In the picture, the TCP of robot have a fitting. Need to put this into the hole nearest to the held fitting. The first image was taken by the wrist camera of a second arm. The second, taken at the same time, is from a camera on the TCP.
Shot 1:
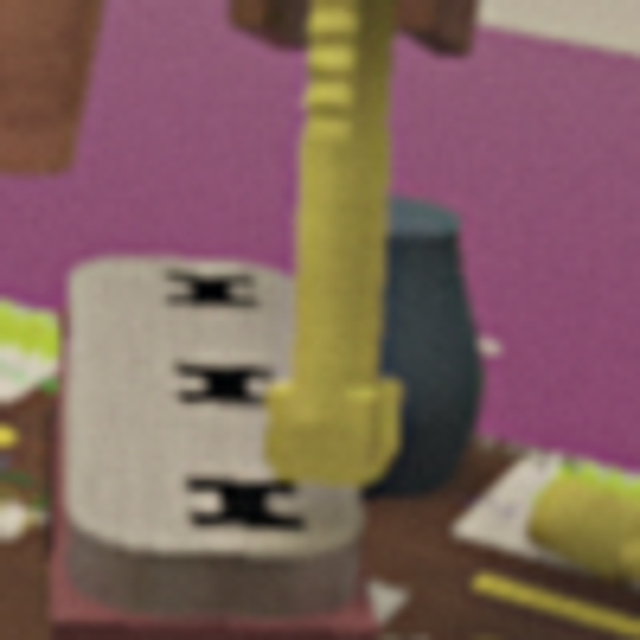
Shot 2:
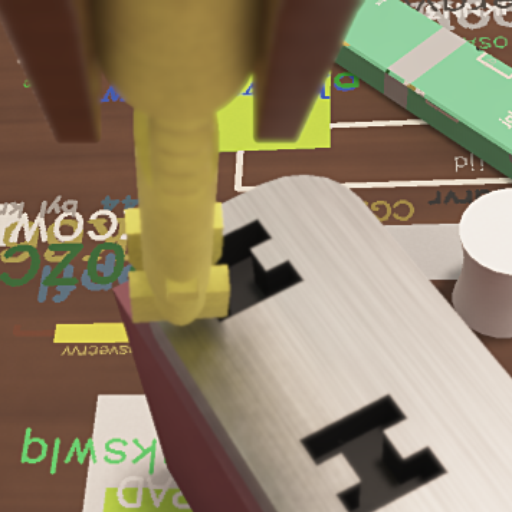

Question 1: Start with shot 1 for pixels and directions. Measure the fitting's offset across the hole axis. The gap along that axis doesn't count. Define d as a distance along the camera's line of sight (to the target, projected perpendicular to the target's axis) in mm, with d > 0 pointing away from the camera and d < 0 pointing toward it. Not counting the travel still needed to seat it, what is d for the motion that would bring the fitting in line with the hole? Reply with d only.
-1.8
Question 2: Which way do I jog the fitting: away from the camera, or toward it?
toward
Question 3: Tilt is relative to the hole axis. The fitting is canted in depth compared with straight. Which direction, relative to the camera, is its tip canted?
Toward the camera
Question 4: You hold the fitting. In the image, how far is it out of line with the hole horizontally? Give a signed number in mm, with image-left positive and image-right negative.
-9.9 mm
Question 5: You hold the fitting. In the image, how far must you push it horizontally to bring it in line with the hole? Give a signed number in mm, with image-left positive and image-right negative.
+9.9 mm
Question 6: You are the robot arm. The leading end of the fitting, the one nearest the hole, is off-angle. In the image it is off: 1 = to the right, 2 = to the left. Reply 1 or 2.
1
